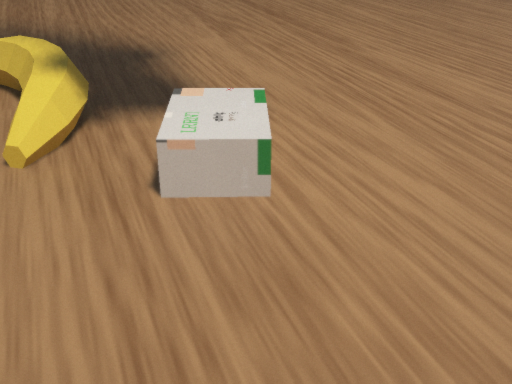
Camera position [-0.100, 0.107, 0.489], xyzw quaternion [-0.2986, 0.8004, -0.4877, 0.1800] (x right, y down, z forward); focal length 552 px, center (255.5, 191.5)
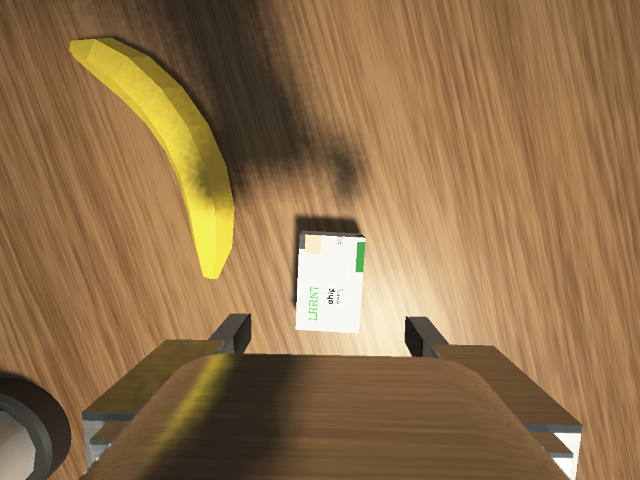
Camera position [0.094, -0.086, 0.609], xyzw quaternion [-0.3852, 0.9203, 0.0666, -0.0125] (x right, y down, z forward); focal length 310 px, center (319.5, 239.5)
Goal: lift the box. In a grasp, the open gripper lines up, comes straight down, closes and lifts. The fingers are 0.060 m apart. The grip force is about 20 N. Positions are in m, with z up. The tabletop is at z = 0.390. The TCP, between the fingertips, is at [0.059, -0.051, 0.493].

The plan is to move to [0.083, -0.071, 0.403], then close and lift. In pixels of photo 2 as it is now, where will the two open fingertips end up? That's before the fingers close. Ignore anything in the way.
[280, 226] and [370, 227]

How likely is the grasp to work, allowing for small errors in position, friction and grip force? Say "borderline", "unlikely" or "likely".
unlikely

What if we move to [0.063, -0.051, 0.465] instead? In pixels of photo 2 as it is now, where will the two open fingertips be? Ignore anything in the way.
[260, 296] and [385, 298]

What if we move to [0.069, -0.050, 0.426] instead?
[266, 269] and [365, 271]
